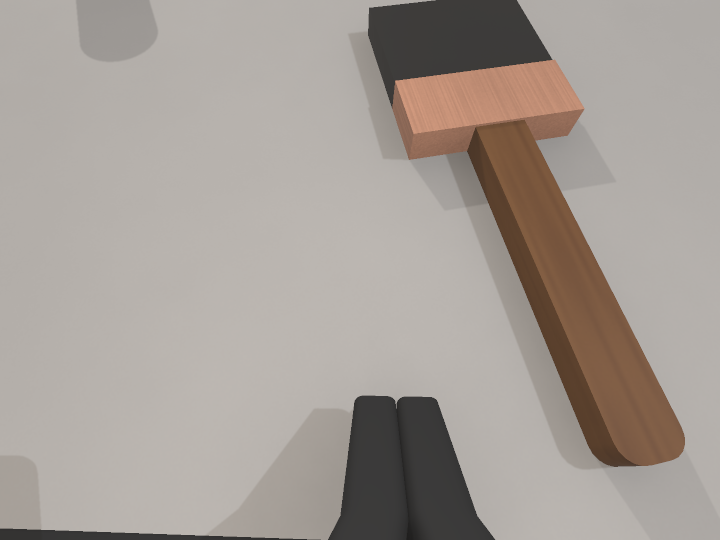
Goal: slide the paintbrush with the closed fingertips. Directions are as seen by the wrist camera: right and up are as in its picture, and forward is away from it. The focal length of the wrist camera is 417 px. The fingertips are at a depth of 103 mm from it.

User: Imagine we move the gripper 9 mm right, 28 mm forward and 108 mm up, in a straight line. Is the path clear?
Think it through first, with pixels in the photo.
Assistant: Path of the gripper's tip: (394, 429) to (415, 52)
Height above the table: 9 mm to 31 mm
Nothing is in the way.
Answer: Yes.
